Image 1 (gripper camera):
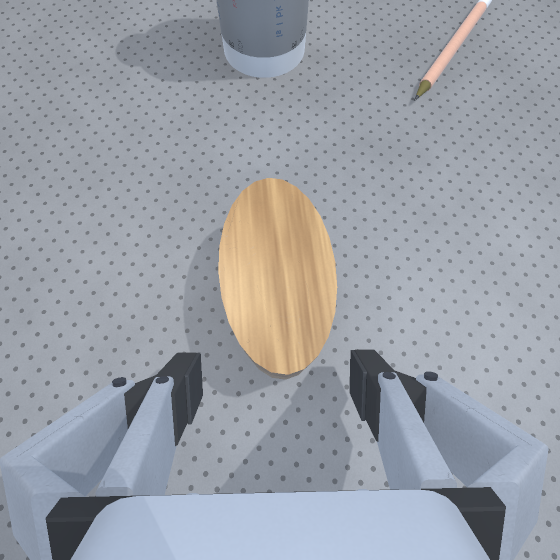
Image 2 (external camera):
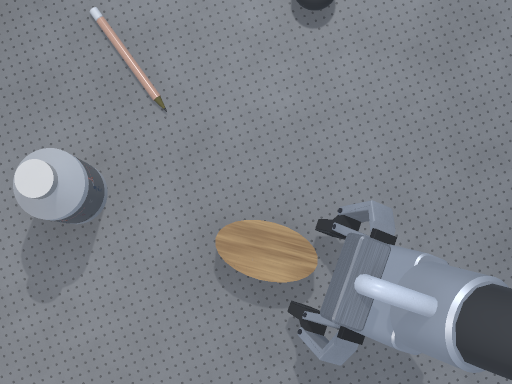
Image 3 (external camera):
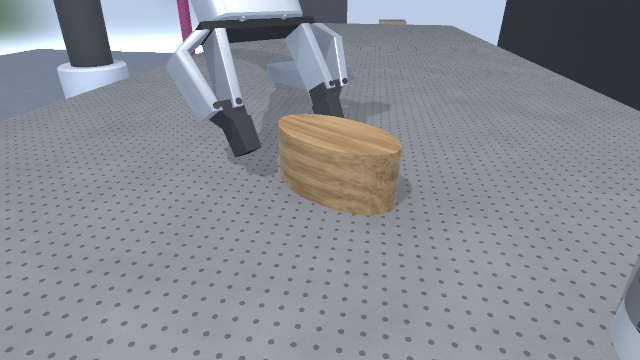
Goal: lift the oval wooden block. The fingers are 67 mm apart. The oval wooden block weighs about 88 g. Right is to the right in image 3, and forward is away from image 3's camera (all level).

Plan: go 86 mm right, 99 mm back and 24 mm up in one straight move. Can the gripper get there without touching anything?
Yes.
